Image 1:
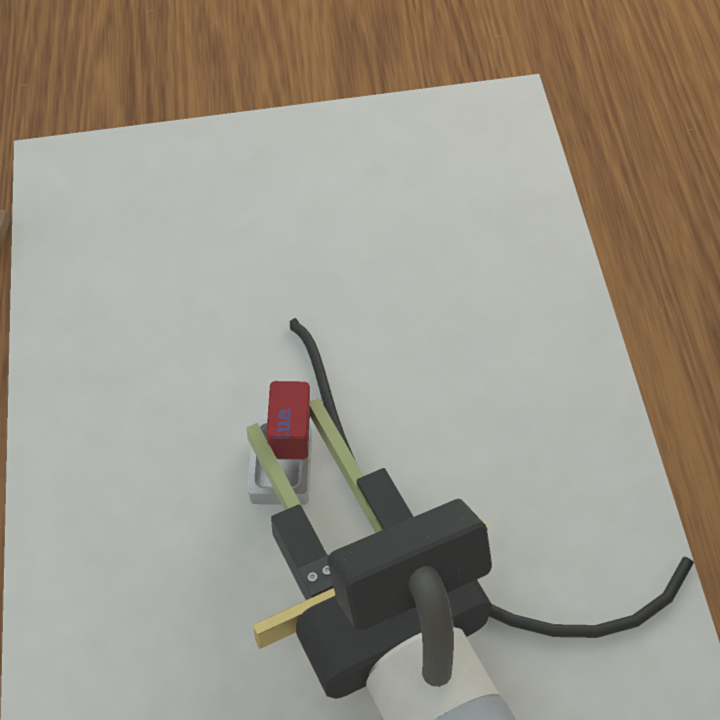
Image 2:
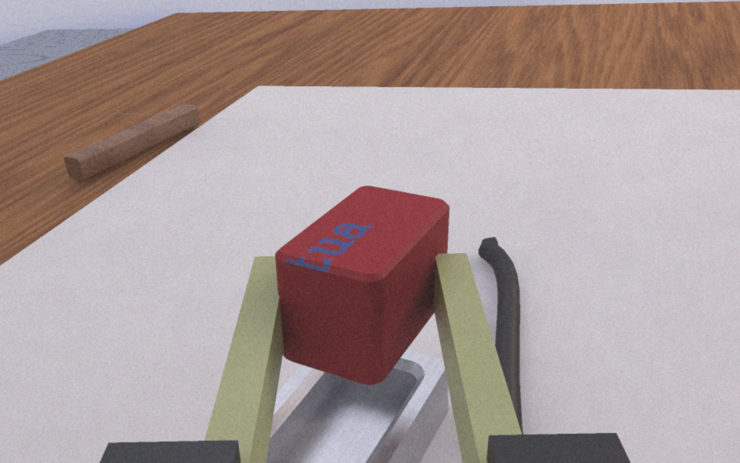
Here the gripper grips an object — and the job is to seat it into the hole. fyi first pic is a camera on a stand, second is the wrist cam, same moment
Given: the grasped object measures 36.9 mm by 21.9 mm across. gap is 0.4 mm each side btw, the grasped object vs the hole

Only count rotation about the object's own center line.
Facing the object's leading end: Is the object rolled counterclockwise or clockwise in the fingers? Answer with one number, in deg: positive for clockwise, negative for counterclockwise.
-27.5
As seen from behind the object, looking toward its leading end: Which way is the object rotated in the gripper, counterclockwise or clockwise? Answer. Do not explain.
clockwise
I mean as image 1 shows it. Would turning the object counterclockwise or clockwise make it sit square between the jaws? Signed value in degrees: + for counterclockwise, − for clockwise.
27.5
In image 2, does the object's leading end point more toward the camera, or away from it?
away
